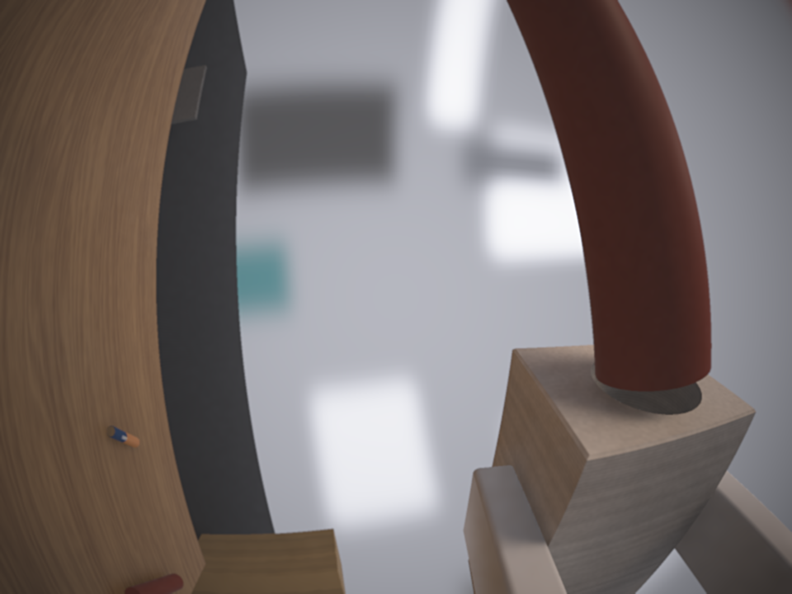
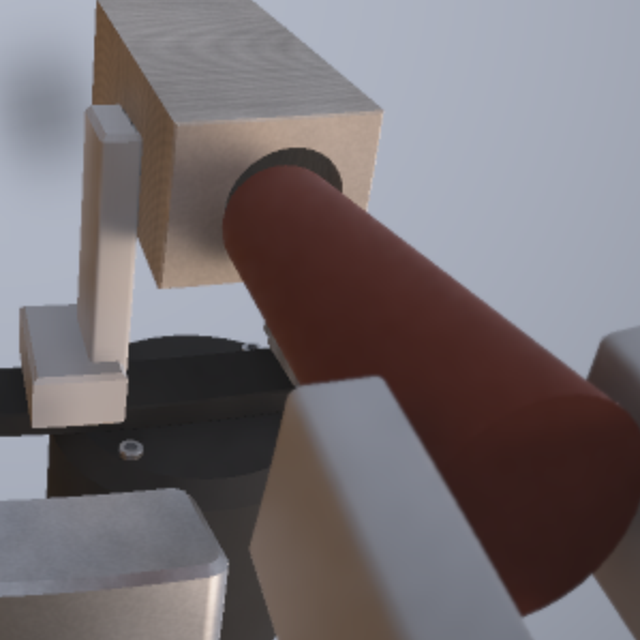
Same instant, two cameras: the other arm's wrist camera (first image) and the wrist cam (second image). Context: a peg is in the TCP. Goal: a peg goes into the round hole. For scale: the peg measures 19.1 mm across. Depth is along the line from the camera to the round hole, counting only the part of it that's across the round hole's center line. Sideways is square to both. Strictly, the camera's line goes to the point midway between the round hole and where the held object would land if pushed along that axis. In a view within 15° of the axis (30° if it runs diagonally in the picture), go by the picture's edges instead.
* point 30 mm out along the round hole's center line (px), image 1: (680, 186)
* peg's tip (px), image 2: (282, 225)
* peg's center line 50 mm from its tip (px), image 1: (588, 57)
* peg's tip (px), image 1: (653, 368)
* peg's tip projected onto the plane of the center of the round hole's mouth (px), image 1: (647, 386)

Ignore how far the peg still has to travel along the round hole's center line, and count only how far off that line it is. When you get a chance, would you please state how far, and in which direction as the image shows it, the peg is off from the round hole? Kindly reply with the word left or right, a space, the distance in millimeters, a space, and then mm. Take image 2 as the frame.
left 2.1 mm

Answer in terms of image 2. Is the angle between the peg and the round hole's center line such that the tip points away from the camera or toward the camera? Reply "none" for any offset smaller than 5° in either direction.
away

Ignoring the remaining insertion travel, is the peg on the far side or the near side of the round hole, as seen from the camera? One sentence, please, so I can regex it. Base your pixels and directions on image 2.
It is on the far side.

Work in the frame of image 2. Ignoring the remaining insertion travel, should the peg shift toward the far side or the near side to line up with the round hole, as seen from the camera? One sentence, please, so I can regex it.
It should shift toward the near side.
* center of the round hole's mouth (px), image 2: (284, 205)
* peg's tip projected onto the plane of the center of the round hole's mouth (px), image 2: (275, 215)
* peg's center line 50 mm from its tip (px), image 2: (381, 340)
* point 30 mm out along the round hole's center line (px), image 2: (360, 309)
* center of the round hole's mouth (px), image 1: (647, 380)
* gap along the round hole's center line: 3.1 mm

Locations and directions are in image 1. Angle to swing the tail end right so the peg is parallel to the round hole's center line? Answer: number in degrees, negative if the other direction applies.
17
